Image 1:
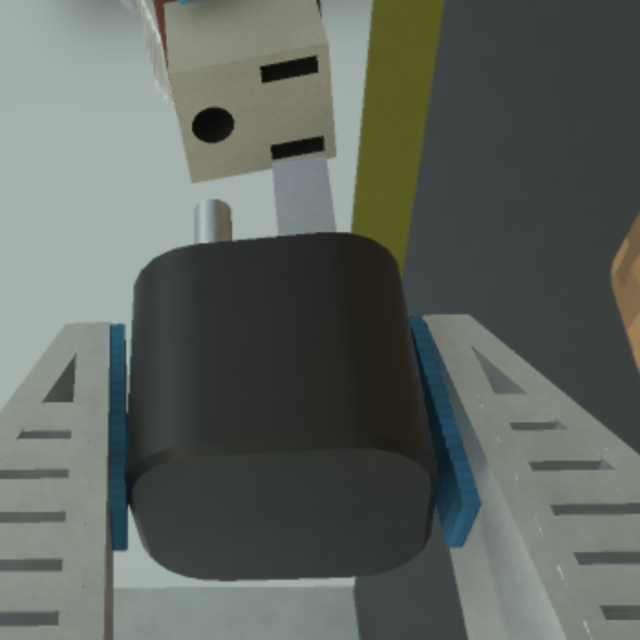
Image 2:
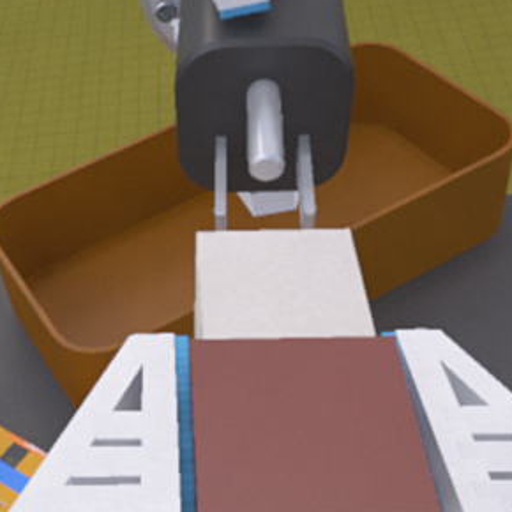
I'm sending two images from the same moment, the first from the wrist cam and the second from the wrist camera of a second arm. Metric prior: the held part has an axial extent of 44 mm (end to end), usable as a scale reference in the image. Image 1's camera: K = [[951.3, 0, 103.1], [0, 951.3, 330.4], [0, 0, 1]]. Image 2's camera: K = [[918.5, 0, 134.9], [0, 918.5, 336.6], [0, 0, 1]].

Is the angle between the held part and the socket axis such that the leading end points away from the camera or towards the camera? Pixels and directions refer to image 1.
towards
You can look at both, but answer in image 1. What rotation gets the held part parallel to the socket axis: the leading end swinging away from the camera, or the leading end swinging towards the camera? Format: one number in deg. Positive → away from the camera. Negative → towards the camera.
4
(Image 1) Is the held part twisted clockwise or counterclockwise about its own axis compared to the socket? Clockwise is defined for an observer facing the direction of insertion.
clockwise
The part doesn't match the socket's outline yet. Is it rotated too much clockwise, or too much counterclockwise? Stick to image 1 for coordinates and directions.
It's rotated too much clockwise.
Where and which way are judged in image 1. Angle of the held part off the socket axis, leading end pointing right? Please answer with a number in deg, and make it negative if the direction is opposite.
4
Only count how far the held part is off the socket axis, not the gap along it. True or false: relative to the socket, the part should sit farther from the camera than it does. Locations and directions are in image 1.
False
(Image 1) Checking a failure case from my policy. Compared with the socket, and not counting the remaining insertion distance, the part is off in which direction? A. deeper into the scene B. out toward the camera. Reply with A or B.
A
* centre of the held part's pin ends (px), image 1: (259, 205)
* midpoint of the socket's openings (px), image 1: (255, 117)
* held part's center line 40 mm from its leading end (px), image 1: (278, 484)
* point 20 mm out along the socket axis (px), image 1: (272, 210)
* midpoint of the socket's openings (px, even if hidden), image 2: (266, 293)
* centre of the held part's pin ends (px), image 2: (265, 202)
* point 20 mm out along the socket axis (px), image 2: (254, 198)
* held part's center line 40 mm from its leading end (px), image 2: (259, 45)
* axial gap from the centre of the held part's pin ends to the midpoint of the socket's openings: 17 mm
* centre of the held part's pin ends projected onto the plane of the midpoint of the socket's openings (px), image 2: (277, 284)
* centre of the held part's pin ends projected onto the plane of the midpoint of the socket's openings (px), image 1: (246, 126)
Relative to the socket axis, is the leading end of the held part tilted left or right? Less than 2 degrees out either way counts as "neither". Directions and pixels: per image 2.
left
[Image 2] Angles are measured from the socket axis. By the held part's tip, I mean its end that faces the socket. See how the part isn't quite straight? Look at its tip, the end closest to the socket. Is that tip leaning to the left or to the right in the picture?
Left
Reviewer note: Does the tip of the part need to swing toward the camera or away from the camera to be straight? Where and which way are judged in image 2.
The tip needs to swing 3° toward the camera.
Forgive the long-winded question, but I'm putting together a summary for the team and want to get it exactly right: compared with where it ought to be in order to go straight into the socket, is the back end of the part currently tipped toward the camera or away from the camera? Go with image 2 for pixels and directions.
Toward
